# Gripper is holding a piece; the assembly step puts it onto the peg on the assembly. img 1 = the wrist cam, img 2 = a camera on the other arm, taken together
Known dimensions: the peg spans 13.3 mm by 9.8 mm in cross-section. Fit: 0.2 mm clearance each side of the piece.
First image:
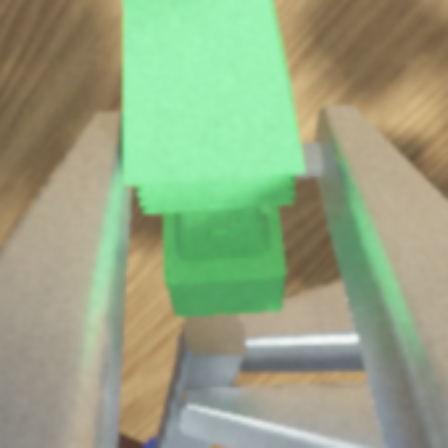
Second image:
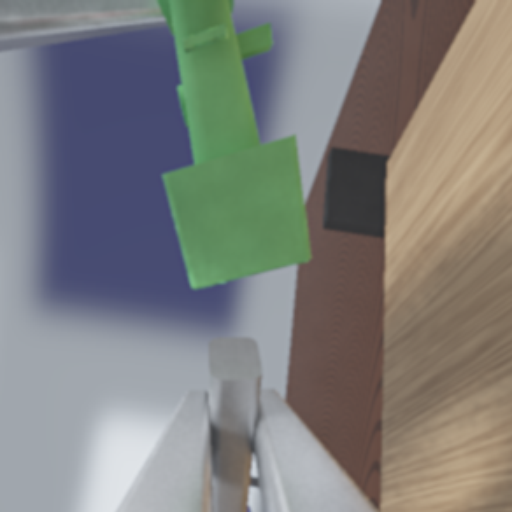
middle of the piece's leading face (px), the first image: (226, 273)
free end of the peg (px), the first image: (215, 334)
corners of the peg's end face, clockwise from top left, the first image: (183, 314), (242, 316), (248, 355), (186, 354)
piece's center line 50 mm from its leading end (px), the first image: (208, 112)
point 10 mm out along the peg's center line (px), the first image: (223, 306)
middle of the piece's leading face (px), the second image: (247, 261)
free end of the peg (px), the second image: (234, 357)
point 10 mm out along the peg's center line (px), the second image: (236, 311)
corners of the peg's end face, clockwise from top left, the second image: (207, 337), (256, 336), (264, 379), (209, 380)
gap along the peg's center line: 18.6 mm
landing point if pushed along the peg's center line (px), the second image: (242, 353)
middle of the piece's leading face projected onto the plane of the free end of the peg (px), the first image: (210, 328)
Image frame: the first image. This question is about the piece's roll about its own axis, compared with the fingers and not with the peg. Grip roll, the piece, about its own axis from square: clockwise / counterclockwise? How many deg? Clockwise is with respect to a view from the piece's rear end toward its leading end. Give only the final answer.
clockwise, 1°
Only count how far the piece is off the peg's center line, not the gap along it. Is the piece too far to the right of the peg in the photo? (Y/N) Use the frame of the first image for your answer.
N
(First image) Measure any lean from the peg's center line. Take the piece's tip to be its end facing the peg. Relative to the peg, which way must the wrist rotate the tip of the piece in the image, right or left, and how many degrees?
Left, 9 degrees
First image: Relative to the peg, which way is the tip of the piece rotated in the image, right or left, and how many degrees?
Right, 9 degrees
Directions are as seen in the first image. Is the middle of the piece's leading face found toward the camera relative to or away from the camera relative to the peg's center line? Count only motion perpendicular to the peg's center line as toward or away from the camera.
away
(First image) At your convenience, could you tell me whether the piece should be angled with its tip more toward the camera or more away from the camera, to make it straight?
Toward
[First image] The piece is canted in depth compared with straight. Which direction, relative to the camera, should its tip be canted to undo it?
Toward the camera
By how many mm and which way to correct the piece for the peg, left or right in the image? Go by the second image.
1.4 mm left
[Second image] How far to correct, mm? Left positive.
1.4 mm
